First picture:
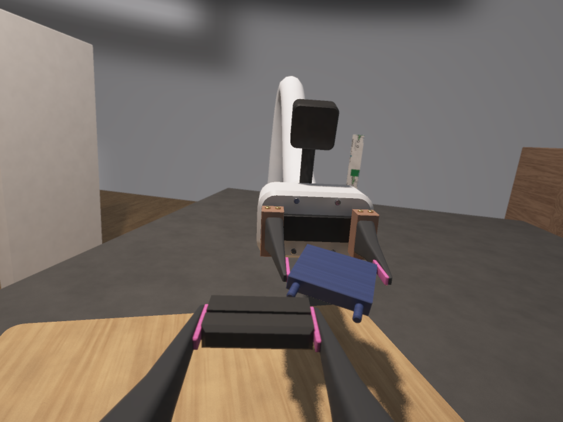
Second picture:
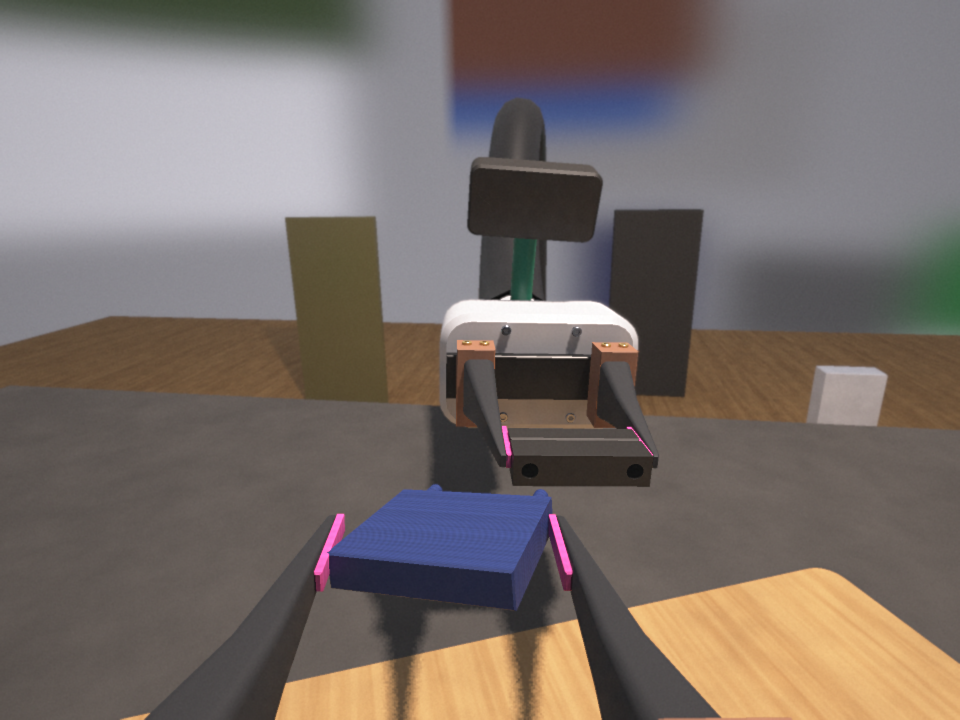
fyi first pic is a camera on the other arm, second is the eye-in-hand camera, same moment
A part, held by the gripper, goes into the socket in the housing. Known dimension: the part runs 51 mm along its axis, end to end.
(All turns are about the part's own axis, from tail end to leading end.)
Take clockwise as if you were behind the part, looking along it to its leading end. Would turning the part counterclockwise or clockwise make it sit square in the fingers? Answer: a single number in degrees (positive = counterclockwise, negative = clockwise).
-5.8

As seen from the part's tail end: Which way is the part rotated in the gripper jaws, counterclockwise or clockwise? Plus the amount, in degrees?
Counterclockwise, 5.8°

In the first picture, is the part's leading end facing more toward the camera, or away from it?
Toward

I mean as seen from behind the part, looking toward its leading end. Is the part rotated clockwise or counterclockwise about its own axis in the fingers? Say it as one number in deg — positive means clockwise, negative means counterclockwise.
-5.8

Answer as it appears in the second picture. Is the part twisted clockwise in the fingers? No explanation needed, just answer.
No

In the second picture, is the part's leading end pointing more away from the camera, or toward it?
Away
